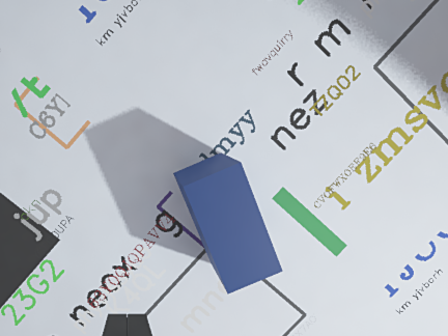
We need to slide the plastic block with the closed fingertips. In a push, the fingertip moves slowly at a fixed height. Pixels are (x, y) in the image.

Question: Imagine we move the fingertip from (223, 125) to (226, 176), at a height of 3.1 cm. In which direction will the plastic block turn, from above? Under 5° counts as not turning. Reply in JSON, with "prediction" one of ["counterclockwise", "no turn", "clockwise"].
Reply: {"prediction": "no turn"}
